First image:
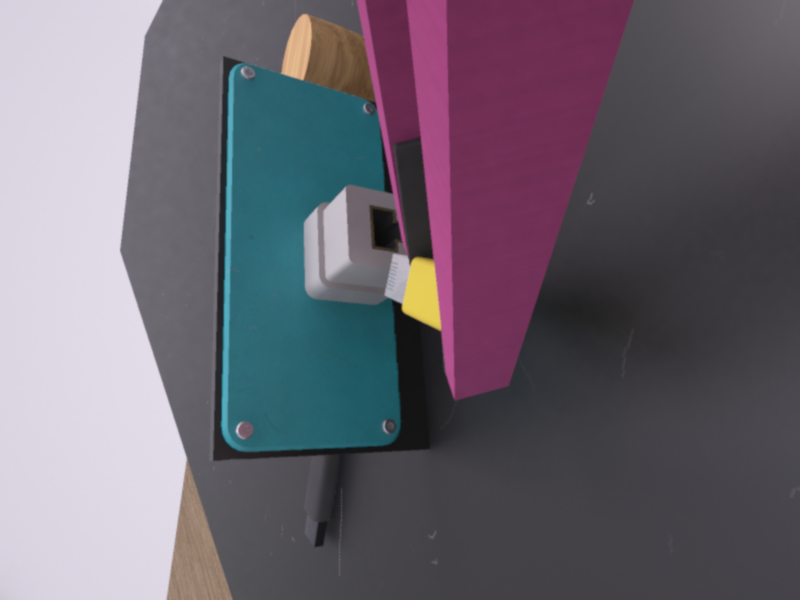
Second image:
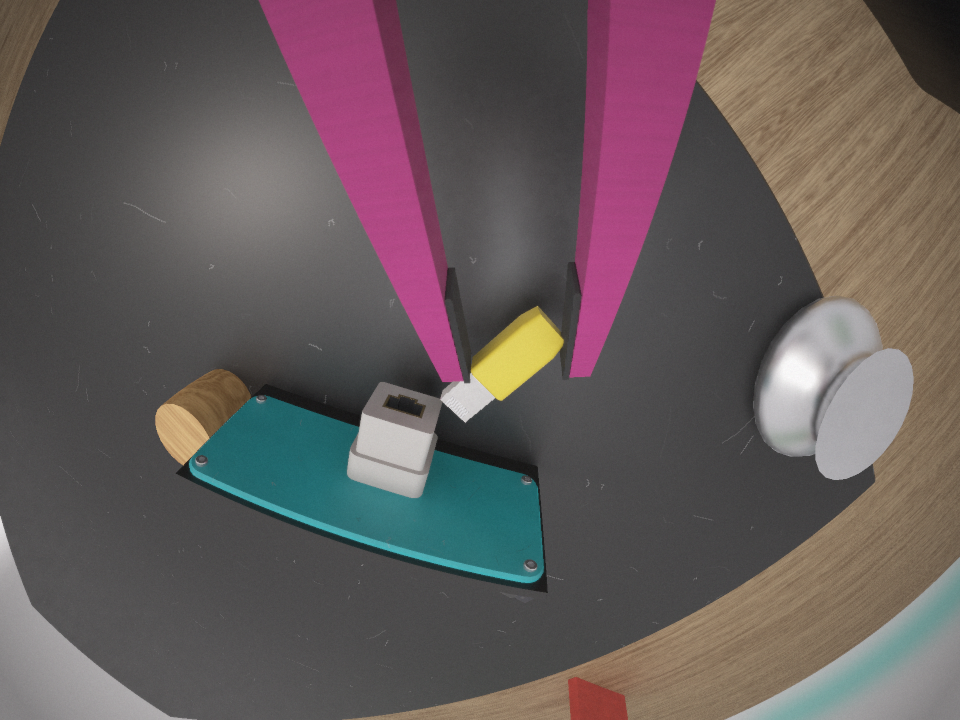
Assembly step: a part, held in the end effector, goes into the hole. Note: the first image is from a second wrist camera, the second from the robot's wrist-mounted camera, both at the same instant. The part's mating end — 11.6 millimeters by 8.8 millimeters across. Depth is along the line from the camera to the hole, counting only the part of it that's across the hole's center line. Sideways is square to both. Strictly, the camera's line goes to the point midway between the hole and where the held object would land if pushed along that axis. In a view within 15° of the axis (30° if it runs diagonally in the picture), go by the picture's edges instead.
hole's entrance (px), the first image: [383, 228]
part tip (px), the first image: [398, 275]
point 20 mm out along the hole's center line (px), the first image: [421, 198]
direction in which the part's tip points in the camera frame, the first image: [-0.51, -0.23, 0.83]
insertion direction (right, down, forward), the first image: [-0.51, 0.28, 0.81]
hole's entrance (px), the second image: [404, 406]
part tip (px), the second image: [453, 406]
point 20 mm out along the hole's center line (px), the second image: [417, 354]
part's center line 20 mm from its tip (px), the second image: [497, 369]
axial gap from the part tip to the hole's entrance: 4.7 mm
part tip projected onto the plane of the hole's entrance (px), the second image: [449, 417]
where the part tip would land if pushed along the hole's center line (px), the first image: [390, 281]

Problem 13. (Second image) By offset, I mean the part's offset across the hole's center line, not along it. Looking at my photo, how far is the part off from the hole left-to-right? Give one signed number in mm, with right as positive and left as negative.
+15.9 mm

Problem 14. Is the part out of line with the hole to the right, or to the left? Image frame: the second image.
right

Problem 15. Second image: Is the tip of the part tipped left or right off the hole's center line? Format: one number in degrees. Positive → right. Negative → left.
-30.0
